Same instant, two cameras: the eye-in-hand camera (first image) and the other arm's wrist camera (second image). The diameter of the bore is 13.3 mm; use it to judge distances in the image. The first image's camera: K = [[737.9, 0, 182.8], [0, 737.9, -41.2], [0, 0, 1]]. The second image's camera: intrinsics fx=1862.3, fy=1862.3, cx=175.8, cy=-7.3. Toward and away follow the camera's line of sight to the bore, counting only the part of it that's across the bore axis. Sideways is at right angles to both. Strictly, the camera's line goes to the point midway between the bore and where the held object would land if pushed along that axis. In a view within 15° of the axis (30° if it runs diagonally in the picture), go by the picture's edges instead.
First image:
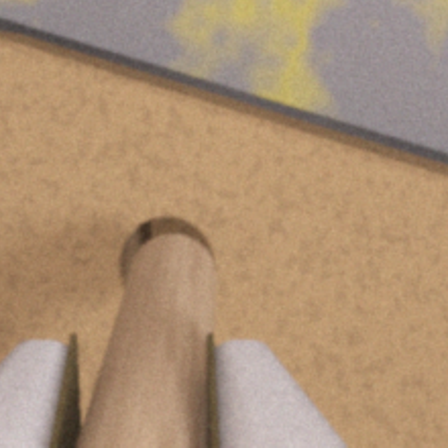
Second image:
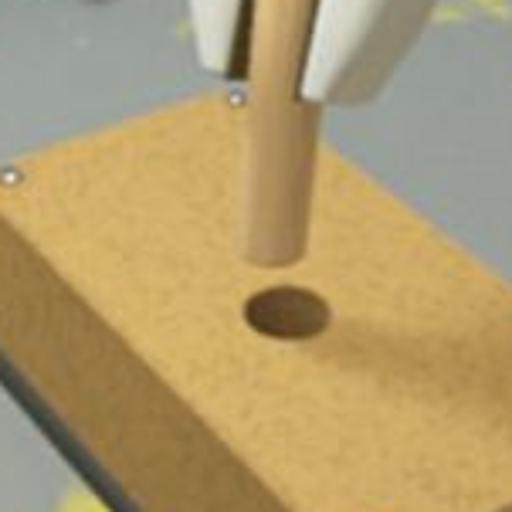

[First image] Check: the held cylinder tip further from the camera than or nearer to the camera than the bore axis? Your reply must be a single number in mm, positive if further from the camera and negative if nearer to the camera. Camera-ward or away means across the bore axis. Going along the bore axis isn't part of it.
-2.8
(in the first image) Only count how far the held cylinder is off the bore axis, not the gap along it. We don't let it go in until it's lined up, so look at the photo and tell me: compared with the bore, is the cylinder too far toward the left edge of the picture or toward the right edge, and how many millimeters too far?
Toward the right edge, 1.3 mm
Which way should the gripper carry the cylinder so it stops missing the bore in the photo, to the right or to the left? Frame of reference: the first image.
It should carry it to the left.
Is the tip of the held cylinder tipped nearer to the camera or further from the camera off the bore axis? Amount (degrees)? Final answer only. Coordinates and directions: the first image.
nearer, 8°
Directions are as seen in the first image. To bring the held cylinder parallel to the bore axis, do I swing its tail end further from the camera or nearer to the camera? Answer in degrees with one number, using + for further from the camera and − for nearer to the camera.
-8
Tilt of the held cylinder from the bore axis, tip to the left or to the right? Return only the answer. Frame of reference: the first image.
left
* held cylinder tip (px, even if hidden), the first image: (174, 272)
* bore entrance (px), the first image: (166, 266)
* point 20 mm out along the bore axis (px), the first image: (141, 311)
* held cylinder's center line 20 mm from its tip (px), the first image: (158, 362)
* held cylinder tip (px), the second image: (269, 254)
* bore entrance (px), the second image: (288, 311)
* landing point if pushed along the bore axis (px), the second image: (267, 310)
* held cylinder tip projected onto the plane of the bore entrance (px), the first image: (183, 253)
